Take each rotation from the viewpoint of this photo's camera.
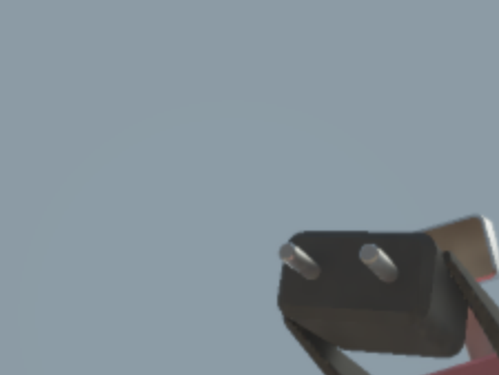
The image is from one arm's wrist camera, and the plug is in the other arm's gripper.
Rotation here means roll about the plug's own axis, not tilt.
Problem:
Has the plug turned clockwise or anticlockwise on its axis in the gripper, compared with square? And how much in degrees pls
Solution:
Clockwise, 22.9 deg
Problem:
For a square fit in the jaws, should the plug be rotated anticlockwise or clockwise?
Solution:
Anticlockwise
